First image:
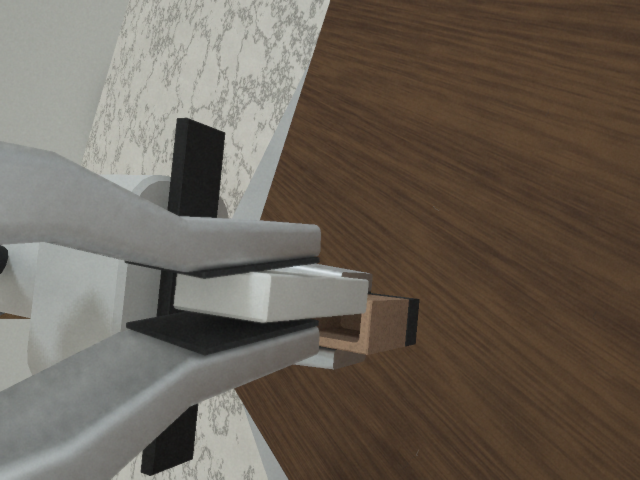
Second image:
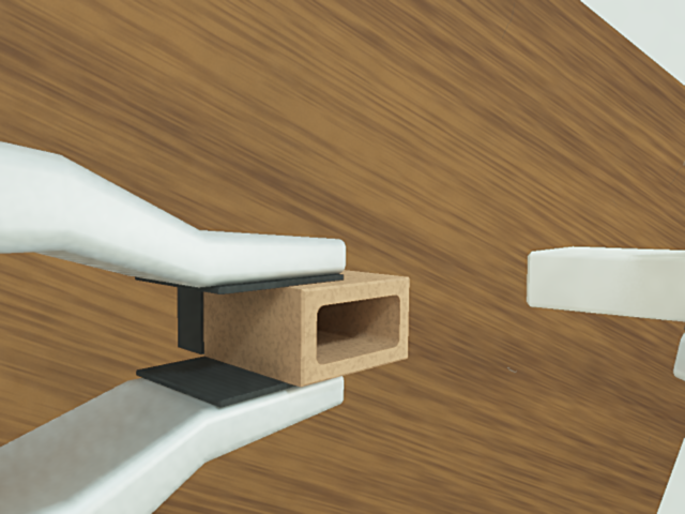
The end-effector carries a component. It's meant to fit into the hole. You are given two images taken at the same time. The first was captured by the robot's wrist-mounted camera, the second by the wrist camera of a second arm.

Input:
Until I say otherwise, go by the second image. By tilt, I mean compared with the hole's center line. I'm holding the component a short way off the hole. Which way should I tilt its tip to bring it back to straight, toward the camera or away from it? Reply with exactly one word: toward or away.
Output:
away

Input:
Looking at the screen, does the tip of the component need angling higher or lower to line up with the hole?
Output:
Higher

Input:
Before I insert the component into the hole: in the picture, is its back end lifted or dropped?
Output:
Lifted

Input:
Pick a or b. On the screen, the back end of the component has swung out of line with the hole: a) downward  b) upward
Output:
b

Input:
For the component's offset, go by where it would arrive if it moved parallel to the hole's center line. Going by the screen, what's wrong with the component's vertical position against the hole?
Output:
It's high

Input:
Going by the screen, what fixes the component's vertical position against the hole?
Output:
Bring it lower

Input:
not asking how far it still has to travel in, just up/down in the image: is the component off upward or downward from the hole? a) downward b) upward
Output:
b

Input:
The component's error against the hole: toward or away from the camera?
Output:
Away

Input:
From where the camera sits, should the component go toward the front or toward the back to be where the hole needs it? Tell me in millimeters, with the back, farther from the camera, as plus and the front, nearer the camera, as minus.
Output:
-12.7 mm
